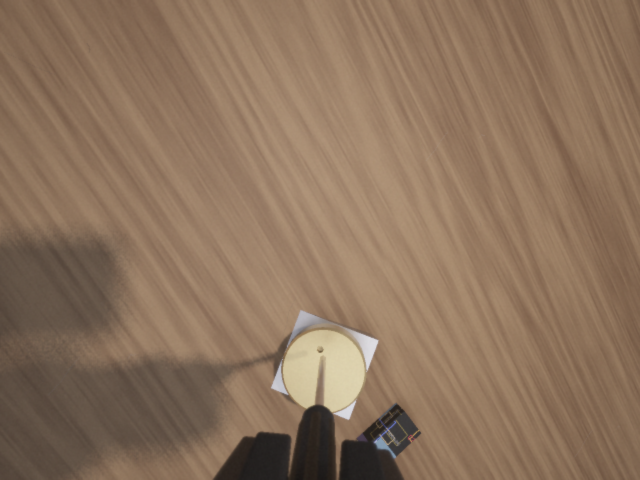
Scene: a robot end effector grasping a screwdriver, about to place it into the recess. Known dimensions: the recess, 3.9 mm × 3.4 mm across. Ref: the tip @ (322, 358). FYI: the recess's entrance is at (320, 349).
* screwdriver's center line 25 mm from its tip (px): (321, 371)
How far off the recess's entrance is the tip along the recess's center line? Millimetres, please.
Hard to tell when looking along the axis: about 18 to 43 mm. A side view would settle it.
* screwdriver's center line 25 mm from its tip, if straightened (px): (320, 371)
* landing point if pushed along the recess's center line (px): (324, 349)
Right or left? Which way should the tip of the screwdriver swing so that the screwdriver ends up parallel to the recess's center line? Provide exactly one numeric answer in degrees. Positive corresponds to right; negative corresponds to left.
1
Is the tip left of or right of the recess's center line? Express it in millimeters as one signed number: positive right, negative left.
2.5
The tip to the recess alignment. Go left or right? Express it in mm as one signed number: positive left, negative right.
2.5
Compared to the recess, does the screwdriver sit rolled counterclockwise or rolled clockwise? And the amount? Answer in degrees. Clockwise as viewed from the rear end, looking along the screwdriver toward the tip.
Can't tell exactly from this view: somewhere between 2° counterclockwise and 40° counterclockwise. I'd look again from closer, or from another side.
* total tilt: 1°
